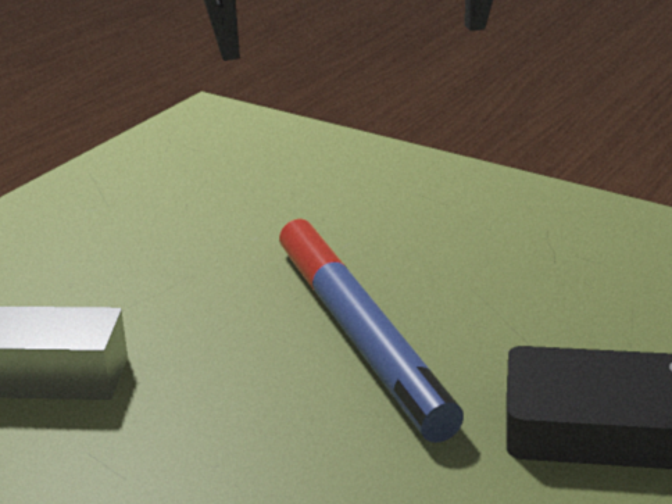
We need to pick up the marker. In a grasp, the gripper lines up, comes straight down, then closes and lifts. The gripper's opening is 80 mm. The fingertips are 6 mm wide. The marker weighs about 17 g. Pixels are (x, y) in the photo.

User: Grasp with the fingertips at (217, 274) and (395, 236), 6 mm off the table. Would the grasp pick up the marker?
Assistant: Yes.
